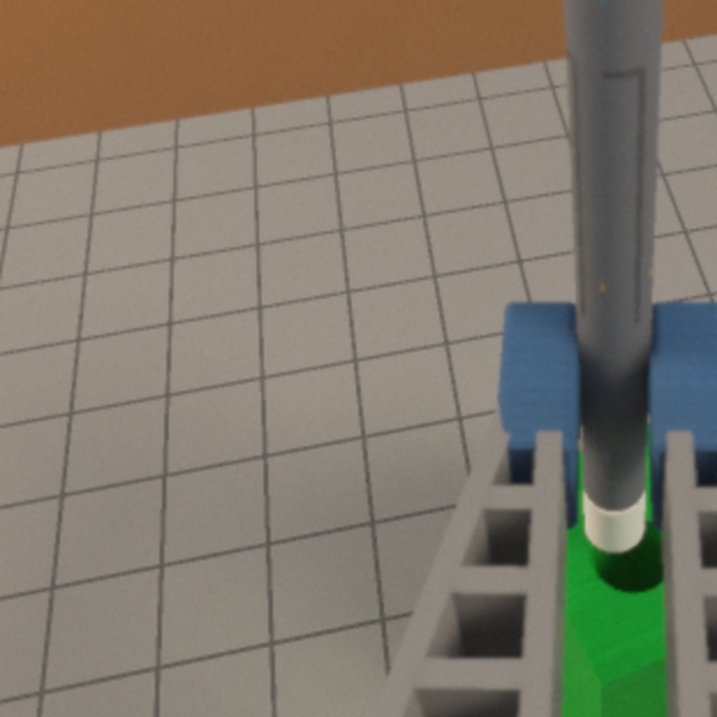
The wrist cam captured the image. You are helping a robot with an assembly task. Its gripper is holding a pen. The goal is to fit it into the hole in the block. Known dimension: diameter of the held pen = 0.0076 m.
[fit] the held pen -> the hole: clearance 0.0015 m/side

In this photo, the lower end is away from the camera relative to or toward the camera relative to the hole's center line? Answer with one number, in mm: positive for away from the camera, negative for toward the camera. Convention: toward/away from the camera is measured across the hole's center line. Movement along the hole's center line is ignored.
+1.6

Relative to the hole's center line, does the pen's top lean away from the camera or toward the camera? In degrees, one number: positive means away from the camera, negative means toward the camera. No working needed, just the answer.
0

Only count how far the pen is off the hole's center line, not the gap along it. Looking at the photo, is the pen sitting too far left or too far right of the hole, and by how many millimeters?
Too far left, 2.4 mm

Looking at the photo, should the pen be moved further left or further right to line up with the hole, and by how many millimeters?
Further right, 2.4 mm

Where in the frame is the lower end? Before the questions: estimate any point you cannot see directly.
(614, 528)

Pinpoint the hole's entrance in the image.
(632, 552)

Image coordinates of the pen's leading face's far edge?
(614, 509)

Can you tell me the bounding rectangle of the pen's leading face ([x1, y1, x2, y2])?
[593, 509, 636, 548]

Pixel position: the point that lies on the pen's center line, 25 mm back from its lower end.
(614, 420)

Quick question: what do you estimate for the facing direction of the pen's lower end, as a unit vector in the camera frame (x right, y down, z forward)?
[0.03, 0.68, 0.73]

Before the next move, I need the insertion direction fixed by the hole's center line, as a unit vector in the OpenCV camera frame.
[0.03, 0.69, 0.72]

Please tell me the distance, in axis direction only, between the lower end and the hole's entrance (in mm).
3.3

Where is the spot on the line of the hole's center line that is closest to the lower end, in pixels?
(633, 540)

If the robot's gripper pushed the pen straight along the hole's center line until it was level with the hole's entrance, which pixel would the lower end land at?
(614, 541)

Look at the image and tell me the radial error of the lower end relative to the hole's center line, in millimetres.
2.9
